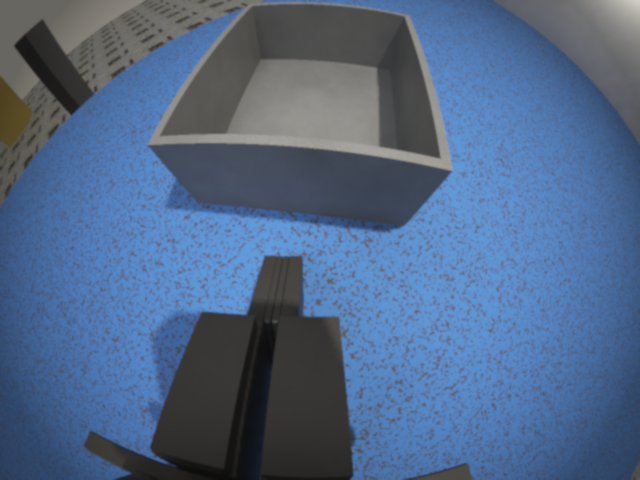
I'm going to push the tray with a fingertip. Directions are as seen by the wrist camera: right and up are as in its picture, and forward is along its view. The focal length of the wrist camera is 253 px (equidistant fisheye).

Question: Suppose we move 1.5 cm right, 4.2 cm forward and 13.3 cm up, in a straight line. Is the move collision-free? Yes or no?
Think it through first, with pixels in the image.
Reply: Path of the gripper's tip: [285, 279] to [320, 69]
Height above the table: 1.1 cm to 1.1 cm
After 2.7 cm, a finger hits the tray at [309, 195].
Answer: No
